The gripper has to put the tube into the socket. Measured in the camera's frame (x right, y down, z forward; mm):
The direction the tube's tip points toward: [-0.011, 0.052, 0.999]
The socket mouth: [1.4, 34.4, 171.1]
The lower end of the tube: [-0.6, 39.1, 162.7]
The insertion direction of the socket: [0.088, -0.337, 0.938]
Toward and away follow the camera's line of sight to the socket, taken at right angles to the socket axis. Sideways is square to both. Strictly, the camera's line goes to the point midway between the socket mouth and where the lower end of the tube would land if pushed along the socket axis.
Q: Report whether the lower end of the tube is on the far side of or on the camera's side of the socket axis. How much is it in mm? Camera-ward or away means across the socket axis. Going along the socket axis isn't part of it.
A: far side, 1.7 mm

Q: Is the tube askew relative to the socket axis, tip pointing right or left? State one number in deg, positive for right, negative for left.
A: -2

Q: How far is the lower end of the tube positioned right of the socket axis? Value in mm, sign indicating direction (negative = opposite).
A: -1.0

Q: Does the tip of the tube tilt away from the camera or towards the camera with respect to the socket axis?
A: away
